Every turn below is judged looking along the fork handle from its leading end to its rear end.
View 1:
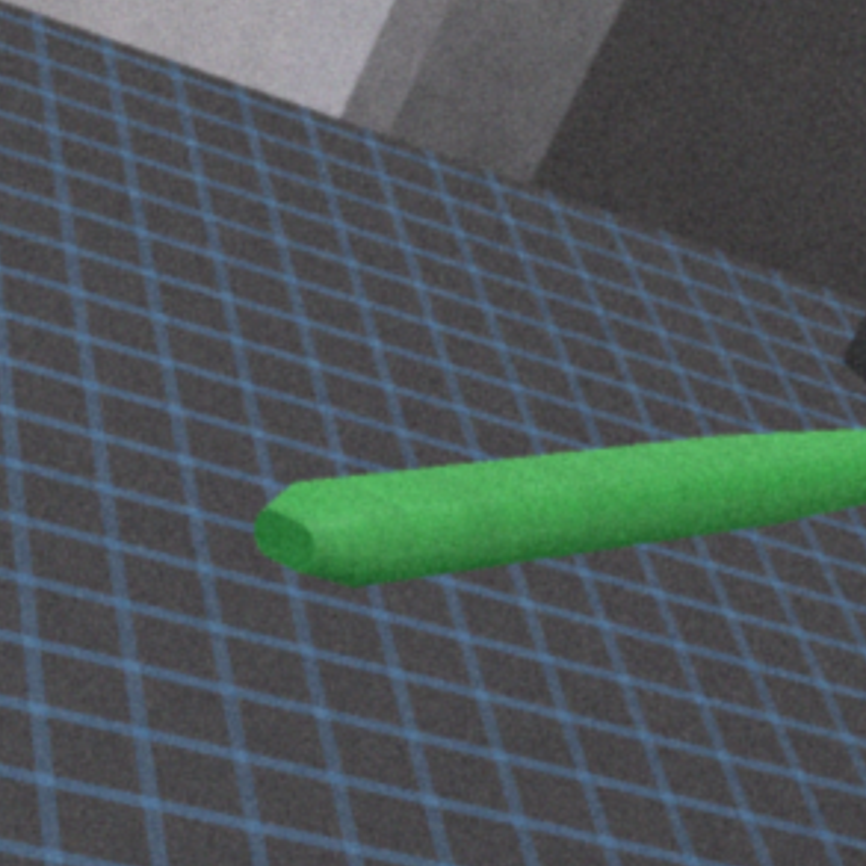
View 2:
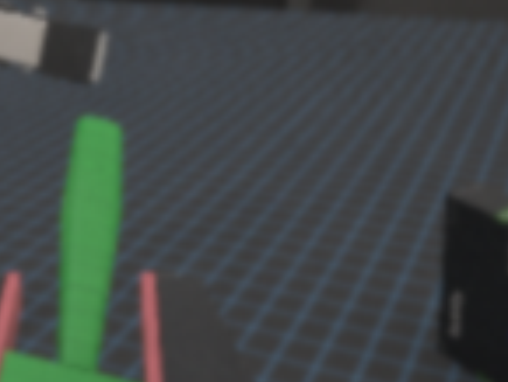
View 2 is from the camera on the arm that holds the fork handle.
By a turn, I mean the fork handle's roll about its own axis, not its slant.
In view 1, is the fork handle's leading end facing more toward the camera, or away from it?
toward

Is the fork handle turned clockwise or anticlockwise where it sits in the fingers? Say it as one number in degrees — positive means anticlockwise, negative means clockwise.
16

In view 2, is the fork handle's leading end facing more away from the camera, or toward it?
away

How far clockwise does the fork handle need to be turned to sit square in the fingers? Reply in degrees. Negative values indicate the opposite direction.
16
